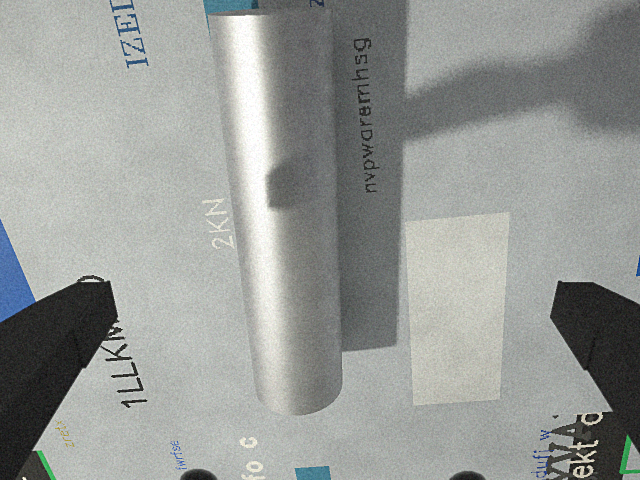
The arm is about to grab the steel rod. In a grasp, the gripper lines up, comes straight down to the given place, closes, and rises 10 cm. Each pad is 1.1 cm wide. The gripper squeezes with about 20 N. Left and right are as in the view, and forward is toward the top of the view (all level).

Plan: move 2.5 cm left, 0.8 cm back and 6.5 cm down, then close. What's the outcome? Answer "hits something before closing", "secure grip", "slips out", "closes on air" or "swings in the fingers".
secure grip

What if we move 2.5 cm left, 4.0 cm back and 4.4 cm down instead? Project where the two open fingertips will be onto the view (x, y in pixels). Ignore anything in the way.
(111, 324) and (414, 324)

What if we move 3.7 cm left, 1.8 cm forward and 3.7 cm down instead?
(27, 180) and (392, 179)

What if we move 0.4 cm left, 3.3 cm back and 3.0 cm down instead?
(153, 331) and (485, 331)

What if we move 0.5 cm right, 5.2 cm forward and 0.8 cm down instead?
(108, 83) and (612, 78)

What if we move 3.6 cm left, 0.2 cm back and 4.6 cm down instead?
(59, 226) and (388, 225)

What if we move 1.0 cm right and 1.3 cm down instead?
(169, 272) and (573, 272)
